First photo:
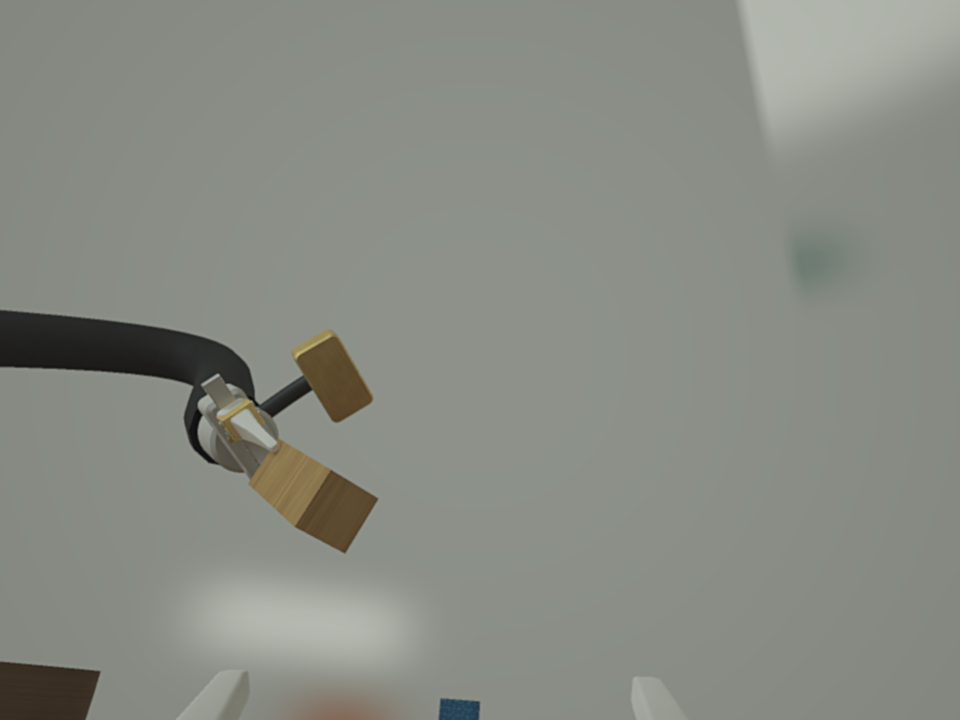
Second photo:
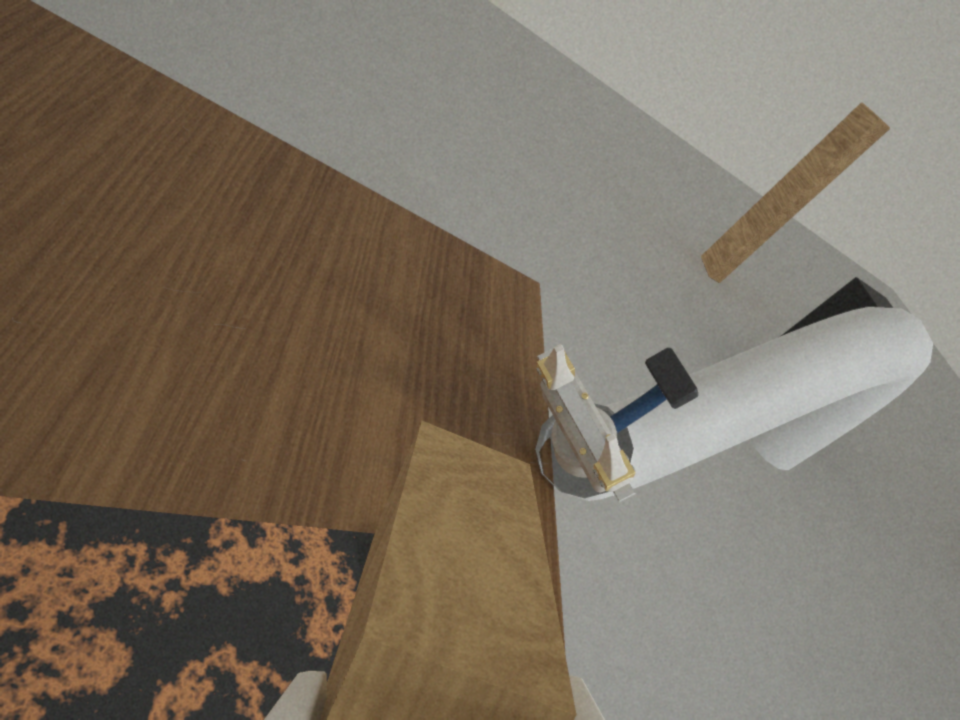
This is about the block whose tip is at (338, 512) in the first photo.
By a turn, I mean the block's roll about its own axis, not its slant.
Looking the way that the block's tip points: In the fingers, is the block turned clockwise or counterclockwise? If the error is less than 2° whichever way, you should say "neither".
Clockwise
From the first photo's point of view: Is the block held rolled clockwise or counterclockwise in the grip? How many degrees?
22° counterclockwise
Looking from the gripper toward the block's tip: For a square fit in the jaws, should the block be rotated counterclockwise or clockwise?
Counterclockwise
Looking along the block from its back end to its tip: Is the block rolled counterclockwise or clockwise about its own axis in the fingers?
Clockwise
